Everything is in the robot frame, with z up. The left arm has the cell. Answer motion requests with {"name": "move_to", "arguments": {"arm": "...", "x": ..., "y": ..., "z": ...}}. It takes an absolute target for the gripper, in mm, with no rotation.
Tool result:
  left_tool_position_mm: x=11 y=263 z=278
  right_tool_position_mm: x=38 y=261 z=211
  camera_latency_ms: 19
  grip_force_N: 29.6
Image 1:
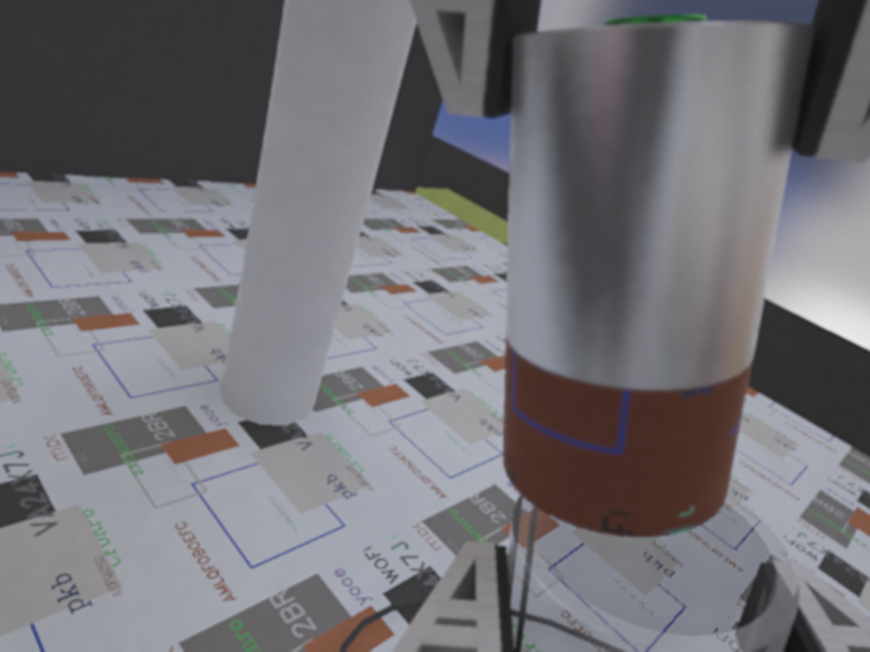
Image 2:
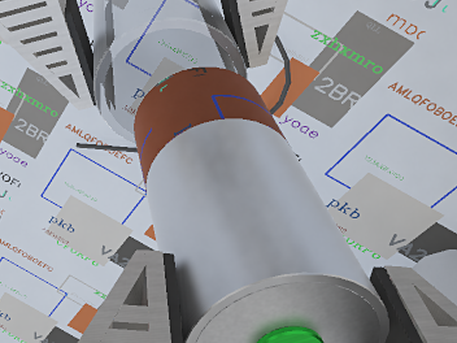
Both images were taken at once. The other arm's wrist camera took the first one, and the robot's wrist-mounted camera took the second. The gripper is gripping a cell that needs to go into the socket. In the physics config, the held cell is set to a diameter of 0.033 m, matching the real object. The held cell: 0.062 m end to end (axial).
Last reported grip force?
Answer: 29.6 N

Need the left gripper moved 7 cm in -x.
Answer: {"name": "move_to", "arguments": {"arm": "left", "x": -59, "y": 263, "z": 278}}
